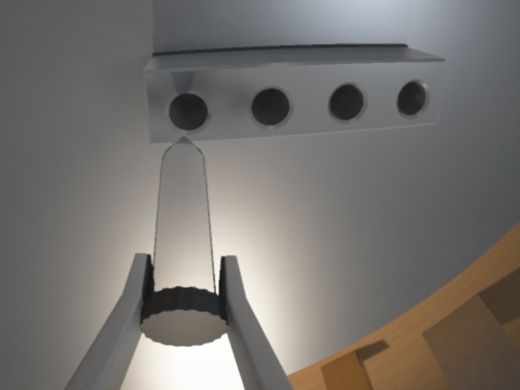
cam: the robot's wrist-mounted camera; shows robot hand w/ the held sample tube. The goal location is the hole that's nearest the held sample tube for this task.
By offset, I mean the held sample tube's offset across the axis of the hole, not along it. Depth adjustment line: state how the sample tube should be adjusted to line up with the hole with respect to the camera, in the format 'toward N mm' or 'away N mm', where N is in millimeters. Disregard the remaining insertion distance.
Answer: toward 11.7 mm
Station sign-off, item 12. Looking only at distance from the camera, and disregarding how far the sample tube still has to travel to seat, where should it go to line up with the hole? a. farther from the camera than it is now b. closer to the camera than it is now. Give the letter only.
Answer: b
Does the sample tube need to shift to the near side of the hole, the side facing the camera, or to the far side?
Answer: near
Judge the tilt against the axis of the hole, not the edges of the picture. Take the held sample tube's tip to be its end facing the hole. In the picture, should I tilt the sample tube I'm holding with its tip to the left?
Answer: No
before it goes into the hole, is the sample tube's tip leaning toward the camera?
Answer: yes
